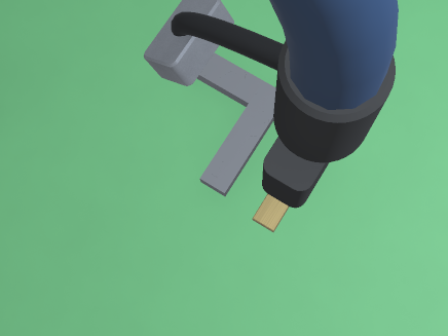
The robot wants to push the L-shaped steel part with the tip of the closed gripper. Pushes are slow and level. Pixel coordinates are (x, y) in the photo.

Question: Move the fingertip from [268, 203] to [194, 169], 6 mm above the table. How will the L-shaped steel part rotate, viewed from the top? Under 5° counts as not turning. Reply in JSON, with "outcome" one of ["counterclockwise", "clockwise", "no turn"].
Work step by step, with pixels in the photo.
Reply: In the photo, it goes mostly left.
The center of mass is at [234, 111].
The push's line passes below the center of mass.
Pushing left, below the center of mass, turns it clockwise.
Answer: {"outcome": "clockwise"}
